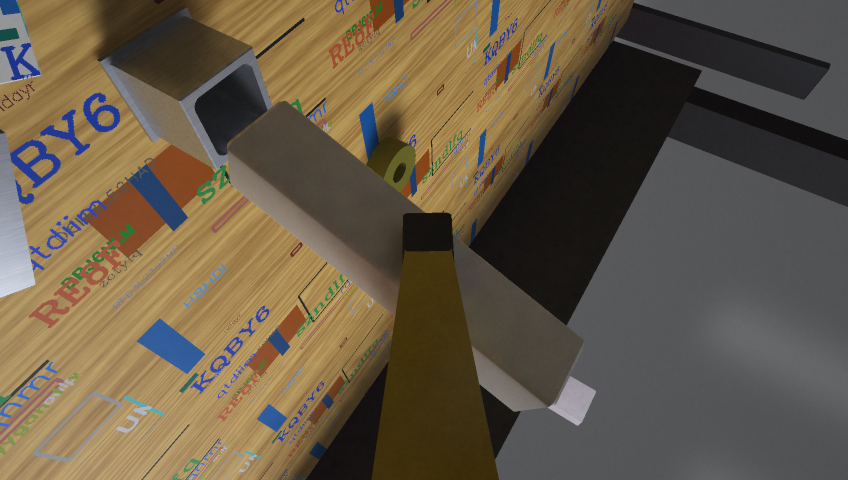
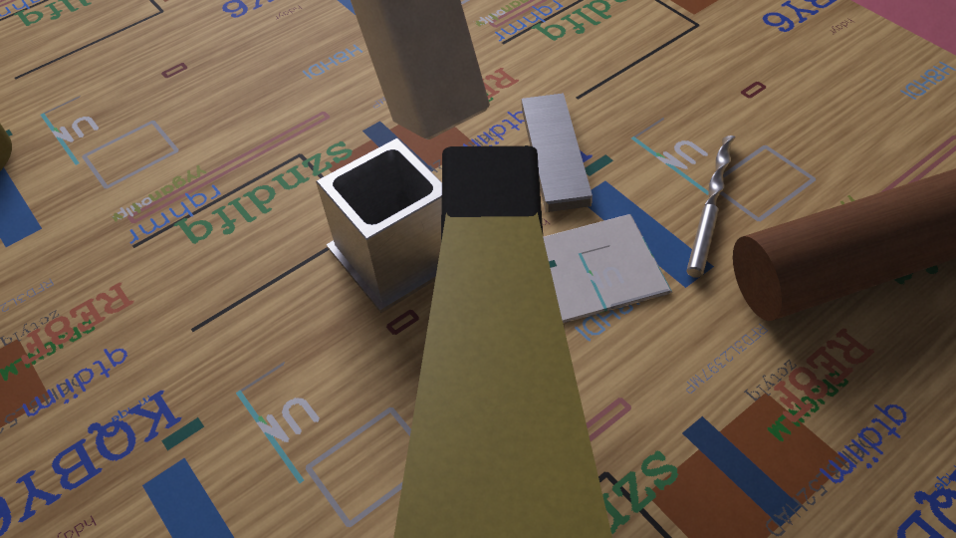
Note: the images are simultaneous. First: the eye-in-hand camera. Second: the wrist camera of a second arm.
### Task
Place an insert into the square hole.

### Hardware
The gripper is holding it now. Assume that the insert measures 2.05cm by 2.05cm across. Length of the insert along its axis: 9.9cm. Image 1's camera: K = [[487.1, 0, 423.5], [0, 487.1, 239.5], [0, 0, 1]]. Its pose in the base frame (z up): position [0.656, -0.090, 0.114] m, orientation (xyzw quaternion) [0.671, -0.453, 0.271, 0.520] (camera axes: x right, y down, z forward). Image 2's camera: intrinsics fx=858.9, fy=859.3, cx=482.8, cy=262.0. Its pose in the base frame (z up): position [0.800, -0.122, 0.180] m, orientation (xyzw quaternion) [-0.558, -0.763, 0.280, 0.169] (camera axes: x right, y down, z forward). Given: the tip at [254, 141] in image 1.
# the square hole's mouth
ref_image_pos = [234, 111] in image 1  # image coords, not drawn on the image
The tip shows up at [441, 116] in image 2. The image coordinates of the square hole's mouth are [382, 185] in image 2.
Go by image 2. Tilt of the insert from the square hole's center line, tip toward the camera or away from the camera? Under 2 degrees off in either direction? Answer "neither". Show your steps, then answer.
If it were straight, the insert would be seen about 48° from end-on
It's seen about 67° from end-on
Its back end leans 67 - 48 = 19° away from the camera, so its tip points toward the camera
So: toward

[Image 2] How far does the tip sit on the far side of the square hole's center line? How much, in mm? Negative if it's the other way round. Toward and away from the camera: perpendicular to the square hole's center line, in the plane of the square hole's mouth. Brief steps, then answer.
Image 2: tip at [441, 116], square hole at [382, 185]
Image 1: tip at [254, 141], square hole at [234, 111]
Let g be the gap along the axis, d the offset away from image 2's camera, and s the offset to the right in image 2
s ≈ 19.4 mm
In image 2 it looks 14.7 mm out along the axis: 0.7 g + 0.72 d - 0.04 s = 14.7
In image 1 it looks 4.6 mm across the axis (down is positive): 0.85 d + 0.52 s = 4.6
Solving: g = 28.7 mm, d = -6.5 mm
So: -6.5

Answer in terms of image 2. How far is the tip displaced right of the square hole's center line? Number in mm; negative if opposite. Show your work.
Tip at [441, 116], square hole at [382, 185]
Gap along the axis ≈ 28.8 mm
Pushed straight in, it lands at [450, 190]
Its miss has a component of 66.6 px right
Scale that way ≈ 3.44 px/mm
Offset = 66.6 / 3.44 = 19.4 mm
So: +19.4

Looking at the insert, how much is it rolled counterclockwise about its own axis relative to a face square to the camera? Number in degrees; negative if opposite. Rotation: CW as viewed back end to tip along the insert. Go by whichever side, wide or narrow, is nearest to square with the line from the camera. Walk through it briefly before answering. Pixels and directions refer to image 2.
Across its tip, its midline runs from [412, 131] to [470, 102]
Square to the camera, that would run from [409, 127] to [474, 106]
So it's rolled about 22° counterclockwise
So: +22

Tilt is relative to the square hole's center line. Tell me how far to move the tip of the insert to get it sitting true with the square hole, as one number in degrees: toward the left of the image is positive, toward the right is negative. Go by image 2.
9°

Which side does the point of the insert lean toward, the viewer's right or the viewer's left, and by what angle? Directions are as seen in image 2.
The viewer's right, 9°
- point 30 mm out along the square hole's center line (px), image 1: [306, 148]
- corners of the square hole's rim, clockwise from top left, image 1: [190, 103], [249, 59], [270, 117], [220, 159]
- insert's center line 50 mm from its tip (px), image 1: [404, 261]
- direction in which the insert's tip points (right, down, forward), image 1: [-0.78, -0.63, -0.01]
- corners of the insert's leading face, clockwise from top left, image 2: [397, 123], [453, 95], [487, 109], [428, 140]
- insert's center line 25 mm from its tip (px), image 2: [413, 26]
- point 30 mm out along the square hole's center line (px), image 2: [366, 108]
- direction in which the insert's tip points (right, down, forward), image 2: [0.26, 0.80, 0.54]
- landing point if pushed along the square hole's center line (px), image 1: [179, 101]

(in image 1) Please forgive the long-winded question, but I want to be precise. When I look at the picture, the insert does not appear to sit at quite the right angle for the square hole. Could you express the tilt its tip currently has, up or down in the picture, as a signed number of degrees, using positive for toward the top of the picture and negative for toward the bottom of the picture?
+11°

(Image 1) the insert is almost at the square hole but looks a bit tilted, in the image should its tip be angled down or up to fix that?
its tip should be angled down.

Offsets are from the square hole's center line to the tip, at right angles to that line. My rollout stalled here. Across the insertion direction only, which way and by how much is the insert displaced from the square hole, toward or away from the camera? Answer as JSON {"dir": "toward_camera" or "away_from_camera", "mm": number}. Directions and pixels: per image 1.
{"dir": "toward_camera", "mm": 19.8}

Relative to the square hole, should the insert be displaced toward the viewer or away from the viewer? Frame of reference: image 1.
Away from the viewer
